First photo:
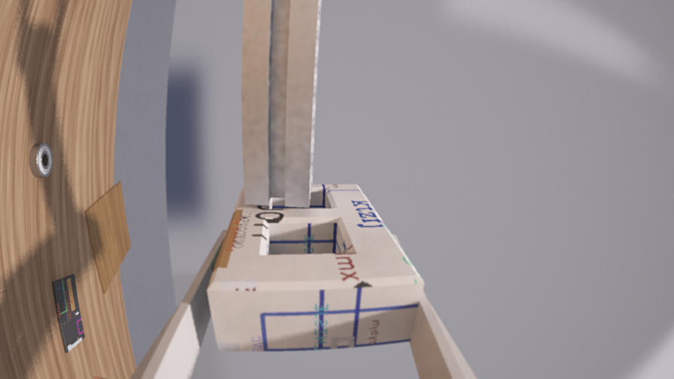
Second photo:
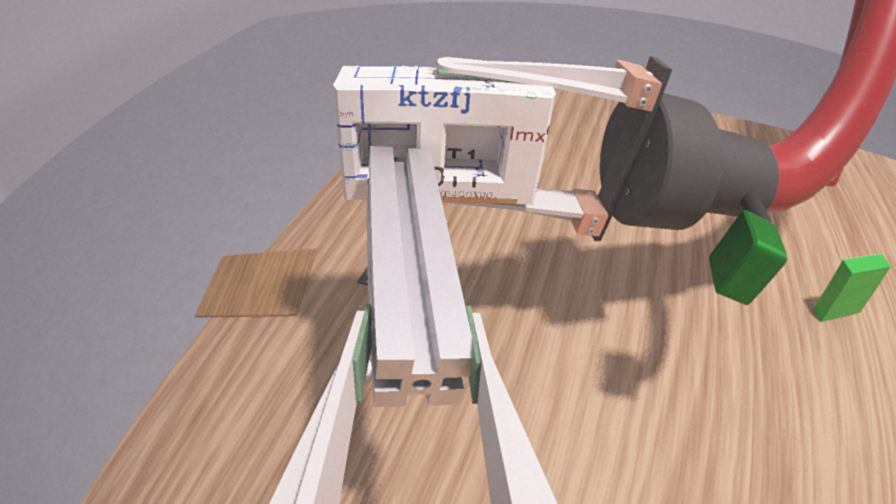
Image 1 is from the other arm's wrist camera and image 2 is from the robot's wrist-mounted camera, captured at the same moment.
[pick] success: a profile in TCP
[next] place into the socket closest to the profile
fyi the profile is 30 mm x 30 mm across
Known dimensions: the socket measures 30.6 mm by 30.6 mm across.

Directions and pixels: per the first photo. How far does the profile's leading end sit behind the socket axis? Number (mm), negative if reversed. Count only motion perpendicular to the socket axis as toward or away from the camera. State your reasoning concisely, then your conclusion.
The first photo: tip at (280, 192), socket at (300, 196)
The second photo: tip at (397, 172), socket at (386, 151)
Let g be the gap along the axis, d the offset away from the first photo's camera, and s the offset to the right in the first photo
s ≈ -9.8 mm
In the first photo it looks 2.2 mm out along the axis: 0.95 g + 0.32 d + 0.01 s = 2.2
In the second photo it looks 7.3 mm across the axis (right is positive): -0.99 d - 0.15 s = 7.3
Solving: g = 4.4 mm, d = -5.9 mm
Final answer: -5.9
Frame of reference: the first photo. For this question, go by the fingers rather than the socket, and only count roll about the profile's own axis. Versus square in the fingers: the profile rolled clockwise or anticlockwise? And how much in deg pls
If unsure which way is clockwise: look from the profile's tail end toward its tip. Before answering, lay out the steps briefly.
Across its tip, its midline runs from (251, 190) to (310, 193)
Square in the fingers, that would run from (251, 192) to (310, 192)
So it's rolled about 7° clockwise
Final answer: 7° clockwise
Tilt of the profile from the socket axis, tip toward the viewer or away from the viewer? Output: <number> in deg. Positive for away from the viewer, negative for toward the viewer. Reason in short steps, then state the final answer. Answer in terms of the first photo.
If it were straight, the profile would be seen about 72° from end-on
It's seen about 65° from end-on
Its tail end leans 72 - 65 = 7° toward the viewer, so its tip points away from the viewer
Final answer: +7
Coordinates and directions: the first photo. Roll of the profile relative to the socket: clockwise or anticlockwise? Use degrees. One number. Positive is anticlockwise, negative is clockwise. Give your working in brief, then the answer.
Across its tip, its midline runs from (251, 190) to (310, 193)
Matched to the socket, that would run from (251, 192) to (310, 192)
So it's rolled about 7° clockwise
Final answer: -7
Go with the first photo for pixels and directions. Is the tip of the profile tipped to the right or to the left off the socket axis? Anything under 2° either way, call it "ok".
ok
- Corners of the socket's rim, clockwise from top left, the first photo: (271, 188), (325, 188), (333, 207), (269, 207)
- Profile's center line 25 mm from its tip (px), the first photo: (280, 144)
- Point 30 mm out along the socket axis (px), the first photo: (301, 139)
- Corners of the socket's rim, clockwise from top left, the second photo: (355, 125), (416, 125), (416, 177), (358, 176)
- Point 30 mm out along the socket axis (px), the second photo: (380, 184)
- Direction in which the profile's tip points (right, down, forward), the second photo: [-0.14, -0.68, 0.72]
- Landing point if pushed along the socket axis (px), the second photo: (397, 168)
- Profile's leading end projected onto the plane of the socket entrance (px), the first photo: (280, 200)
